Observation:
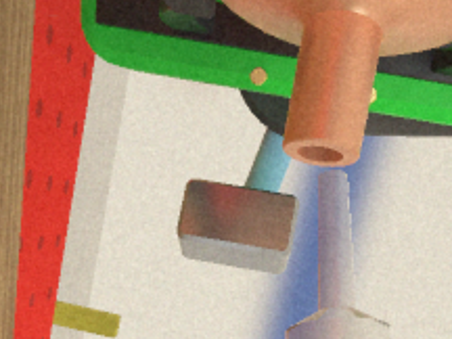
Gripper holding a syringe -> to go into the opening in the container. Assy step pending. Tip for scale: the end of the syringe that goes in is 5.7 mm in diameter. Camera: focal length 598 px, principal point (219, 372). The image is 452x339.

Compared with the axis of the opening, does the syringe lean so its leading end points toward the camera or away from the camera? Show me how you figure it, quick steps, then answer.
If it were straight, the syringe would be seen about 74° from end-on
It's seen about 62° from end-on
Its rear end leans 74 - 62 = 12° toward the camera, so its leading end points away from the camera
So: Away
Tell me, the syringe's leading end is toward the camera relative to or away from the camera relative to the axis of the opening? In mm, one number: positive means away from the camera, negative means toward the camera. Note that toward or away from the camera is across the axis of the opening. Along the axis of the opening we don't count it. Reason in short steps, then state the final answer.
Leading end at (332, 176), opening at (319, 154)
Gap along the axis ≈ 9.8 mm
Pushed straight in, it lands at (344, 113)
Its miss has a component of 43.0 px toward the camera
Scale that way ≈ 2.11 px/mm
Offset = 43.0 / 2.11 = 20.4 mm
So: -20.4
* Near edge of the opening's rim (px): (321, 146)
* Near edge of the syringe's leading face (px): (333, 169)
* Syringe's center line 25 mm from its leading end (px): (337, 332)
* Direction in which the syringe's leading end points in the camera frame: [0.00, -0.98, 0.18]
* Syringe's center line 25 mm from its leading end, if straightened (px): (302, 334)
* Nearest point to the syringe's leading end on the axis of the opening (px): (310, 205)
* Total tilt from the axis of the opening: 17 degrees
